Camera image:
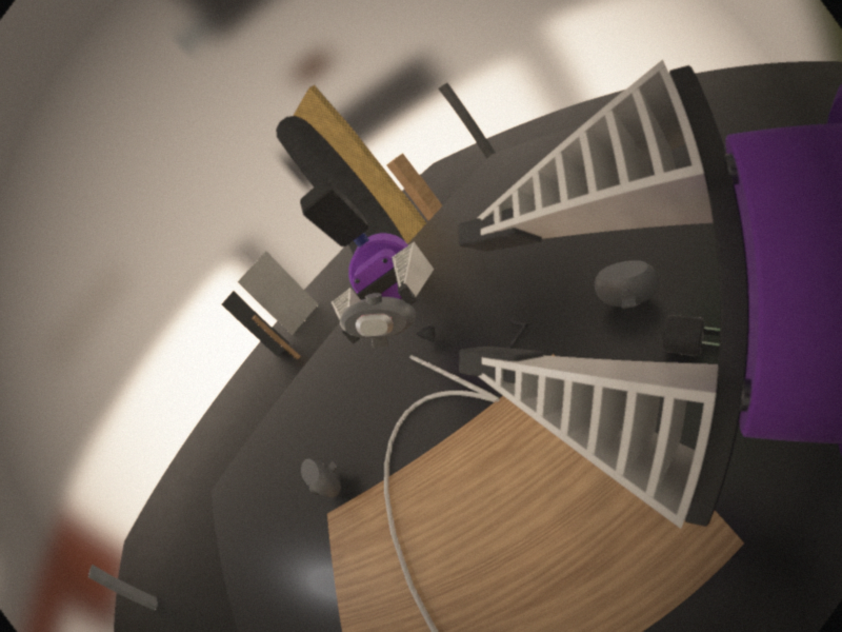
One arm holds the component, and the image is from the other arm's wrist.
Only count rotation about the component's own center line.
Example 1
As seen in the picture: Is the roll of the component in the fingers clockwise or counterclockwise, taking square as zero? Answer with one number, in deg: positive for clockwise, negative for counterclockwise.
31
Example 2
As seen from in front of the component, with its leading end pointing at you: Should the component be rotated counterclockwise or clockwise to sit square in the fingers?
counterclockwise
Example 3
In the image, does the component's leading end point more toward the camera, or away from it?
toward
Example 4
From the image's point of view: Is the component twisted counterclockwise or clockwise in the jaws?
clockwise
